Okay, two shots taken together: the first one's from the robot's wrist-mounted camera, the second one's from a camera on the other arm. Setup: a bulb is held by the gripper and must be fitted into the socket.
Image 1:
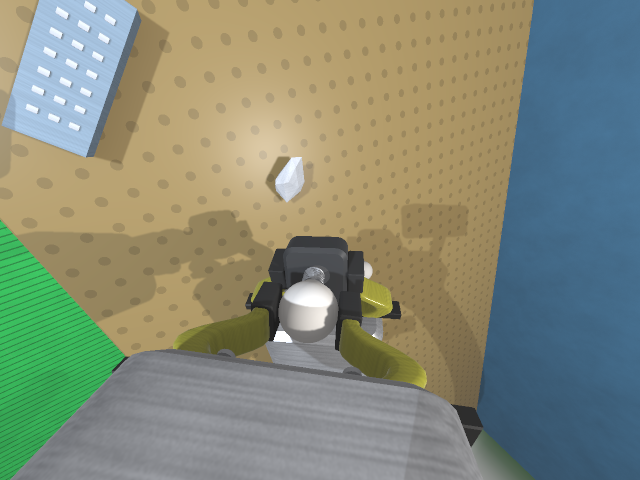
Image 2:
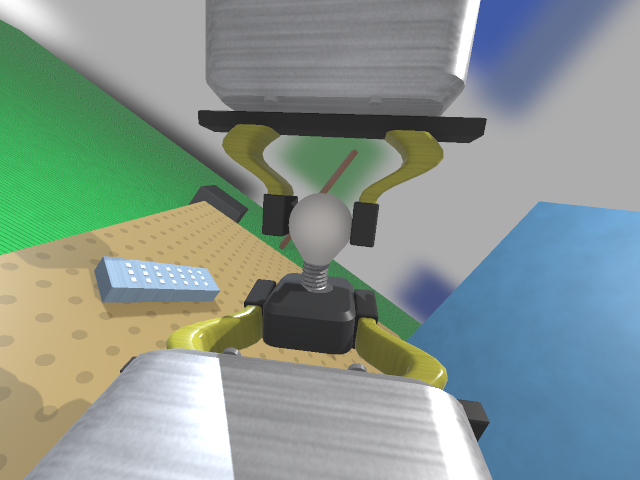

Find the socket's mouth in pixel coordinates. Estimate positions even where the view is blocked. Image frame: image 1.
(318, 275)
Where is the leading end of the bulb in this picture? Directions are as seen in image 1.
(314, 275)
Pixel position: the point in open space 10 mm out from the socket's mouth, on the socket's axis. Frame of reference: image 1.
(316, 286)
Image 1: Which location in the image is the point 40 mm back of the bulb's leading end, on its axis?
(305, 331)
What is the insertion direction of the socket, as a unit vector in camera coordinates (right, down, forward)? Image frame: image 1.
[0.12, -0.45, 0.88]
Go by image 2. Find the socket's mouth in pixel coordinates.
(318, 286)
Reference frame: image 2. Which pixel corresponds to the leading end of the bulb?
(313, 285)
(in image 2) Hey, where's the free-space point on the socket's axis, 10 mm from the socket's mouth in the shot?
(320, 265)
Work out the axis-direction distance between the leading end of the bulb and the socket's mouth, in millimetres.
0 mm
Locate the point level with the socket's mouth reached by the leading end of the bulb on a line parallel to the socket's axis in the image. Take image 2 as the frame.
(313, 286)
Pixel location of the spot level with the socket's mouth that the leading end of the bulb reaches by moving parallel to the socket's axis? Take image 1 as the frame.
(314, 274)
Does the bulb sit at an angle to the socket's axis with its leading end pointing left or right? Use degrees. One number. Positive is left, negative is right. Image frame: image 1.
3
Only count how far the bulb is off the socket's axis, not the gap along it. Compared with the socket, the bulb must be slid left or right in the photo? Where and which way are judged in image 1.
Right
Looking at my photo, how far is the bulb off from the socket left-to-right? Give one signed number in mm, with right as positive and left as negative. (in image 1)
-2 mm
